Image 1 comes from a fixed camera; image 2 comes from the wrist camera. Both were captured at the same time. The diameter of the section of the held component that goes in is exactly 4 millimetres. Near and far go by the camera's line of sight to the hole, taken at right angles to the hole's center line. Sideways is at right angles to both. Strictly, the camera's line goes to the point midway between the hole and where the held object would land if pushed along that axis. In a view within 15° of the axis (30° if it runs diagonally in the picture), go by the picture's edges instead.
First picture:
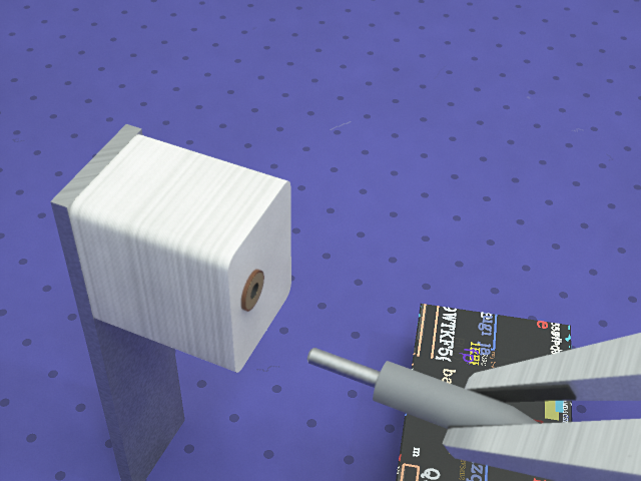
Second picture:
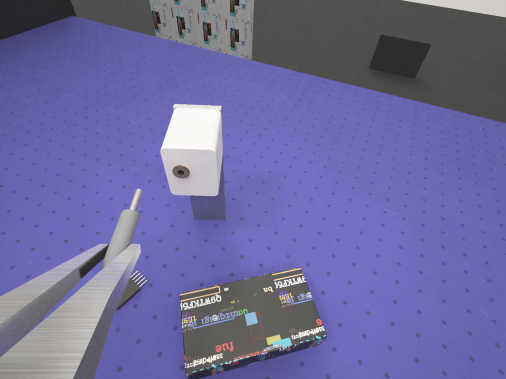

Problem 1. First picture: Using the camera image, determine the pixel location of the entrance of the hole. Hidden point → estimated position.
(254, 290)
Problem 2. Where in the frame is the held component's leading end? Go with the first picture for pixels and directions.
(309, 354)
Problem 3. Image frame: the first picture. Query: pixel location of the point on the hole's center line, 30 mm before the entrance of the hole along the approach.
(359, 328)
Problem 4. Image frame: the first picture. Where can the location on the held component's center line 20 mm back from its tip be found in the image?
(388, 383)
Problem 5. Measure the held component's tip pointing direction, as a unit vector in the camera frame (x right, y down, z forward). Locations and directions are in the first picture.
[-0.91, -0.30, 0.27]
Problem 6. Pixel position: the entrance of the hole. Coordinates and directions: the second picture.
(180, 172)
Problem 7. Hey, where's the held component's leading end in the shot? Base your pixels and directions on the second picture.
(139, 190)
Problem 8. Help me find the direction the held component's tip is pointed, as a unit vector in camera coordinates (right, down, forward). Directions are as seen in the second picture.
[0.00, -0.75, 0.66]
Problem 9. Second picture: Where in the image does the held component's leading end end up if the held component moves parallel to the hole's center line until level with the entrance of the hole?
(149, 162)
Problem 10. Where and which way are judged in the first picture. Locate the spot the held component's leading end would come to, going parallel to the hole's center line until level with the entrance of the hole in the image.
(217, 320)
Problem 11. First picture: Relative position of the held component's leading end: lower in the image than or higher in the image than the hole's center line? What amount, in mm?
10.2 mm lower
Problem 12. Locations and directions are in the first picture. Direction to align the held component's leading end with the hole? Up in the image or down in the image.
Up
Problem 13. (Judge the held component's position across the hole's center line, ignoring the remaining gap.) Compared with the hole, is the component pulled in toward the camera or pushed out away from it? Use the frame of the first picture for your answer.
Pulled in
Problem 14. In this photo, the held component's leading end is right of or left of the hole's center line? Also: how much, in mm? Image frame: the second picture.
21.2 mm left
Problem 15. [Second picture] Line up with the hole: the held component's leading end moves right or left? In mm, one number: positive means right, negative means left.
21.2
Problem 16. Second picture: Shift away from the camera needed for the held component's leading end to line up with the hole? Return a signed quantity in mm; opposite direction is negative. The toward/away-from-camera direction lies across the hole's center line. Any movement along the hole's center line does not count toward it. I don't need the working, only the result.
1.0
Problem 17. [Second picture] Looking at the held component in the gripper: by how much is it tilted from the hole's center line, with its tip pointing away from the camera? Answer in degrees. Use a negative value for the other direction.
0
